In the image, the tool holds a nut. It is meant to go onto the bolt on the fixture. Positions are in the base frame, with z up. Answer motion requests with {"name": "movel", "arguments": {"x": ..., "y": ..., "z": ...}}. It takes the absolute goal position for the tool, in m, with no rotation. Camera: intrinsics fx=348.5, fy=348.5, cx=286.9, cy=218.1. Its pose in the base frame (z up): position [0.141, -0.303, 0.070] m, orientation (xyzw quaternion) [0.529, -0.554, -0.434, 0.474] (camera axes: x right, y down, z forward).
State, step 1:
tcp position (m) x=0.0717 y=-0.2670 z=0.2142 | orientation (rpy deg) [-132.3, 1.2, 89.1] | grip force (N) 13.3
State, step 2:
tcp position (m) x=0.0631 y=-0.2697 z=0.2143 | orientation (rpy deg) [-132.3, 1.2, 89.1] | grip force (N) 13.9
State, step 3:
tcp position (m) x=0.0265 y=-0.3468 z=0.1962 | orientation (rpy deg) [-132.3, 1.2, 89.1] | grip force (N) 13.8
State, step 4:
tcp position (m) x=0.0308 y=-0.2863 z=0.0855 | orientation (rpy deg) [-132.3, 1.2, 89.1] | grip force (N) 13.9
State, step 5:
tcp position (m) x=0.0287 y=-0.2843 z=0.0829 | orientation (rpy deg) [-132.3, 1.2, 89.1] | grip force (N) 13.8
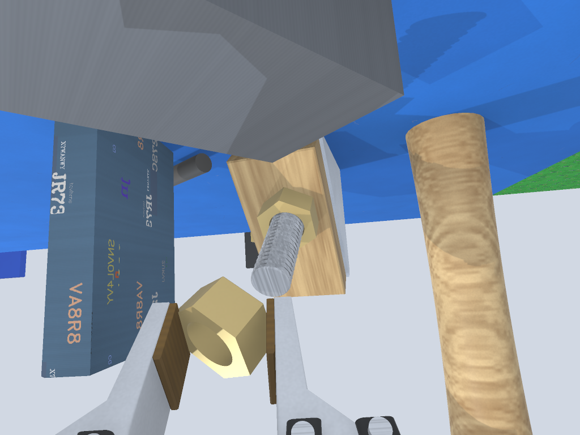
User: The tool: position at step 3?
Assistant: x=0.0265 y=-0.3468 z=0.1962
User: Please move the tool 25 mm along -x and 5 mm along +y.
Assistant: {"name": "movel", "arguments": {"x": 0.0037, "y": -0.2793, "z": 0.0829}}
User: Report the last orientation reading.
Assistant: [-132.3, 1.2, 89.1]
